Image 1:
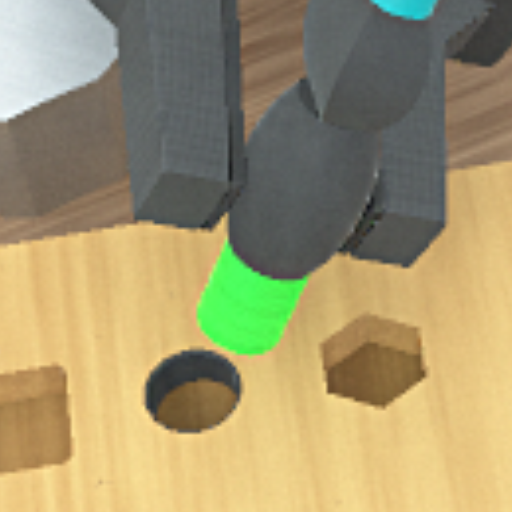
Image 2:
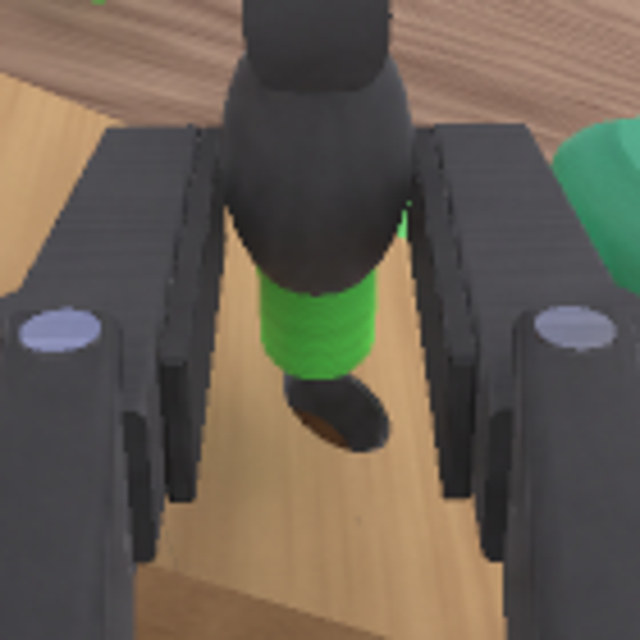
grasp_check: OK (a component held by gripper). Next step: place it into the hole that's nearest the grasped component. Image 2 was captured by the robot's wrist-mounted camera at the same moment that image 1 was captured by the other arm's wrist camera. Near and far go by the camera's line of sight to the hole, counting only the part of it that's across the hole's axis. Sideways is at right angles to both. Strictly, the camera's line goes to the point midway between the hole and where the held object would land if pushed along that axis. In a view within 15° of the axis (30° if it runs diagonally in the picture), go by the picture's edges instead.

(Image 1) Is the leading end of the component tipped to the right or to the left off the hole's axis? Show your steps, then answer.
Leading end at [237, 326]
30 mm back along its center line: [324, 134]
If it were straight, that would be at [204, 176]
The difference has a component of 128.4 px to the right
At about 8.89 px/mm, that's 128.4 / 8.89 = 14.4 mm
Its back end leans asin(14.4 / 30) = 29° that way, so its leading end points to the left
So: Left

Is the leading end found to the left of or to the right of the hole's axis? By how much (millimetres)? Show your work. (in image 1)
Leading end at [237, 326], hole at [192, 390]
Gap along the axis ≈ 8.7 mm
Pushed straight in, it lands at [245, 365]
Its miss has a component of 57.2 px to the right
Scale that way ≈ 8.07 px/mm
Offset = 57.2 / 8.07 = 7.1 mm
So: Right, 7.1 mm

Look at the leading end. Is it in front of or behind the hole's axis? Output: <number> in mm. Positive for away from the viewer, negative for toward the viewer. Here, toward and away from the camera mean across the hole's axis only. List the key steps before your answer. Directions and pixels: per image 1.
Image 1: leading end at [237, 326], hole at [192, 390]
Image 2: leading end at [317, 336], hole at [337, 405]
Let g be the gap along the axis, d the offset away from image 1's camera, and s the offset to the right in image 1
s ≈ 7.1 mm
In image 1 it looks 6.2 mm out along the axis: 0.55 g + 0.84 d - 0.02 s = 6.2
In image 2 it looks 4.2 mm out along the axis: 0.82 g - 0.49 d - 0.29 s = 4.2
Solving: g = 8.7 mm, d = 1.8 mm
So: 1.8

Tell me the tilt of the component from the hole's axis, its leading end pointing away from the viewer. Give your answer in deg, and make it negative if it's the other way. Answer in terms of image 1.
-12
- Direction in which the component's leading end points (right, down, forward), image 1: [-0.37, 0.74, 0.56]
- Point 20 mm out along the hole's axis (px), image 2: [438, 259]
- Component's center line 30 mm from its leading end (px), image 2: [316, 97]
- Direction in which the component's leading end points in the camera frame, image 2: [0.00, 0.70, 0.71]
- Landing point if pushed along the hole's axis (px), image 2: [276, 399]
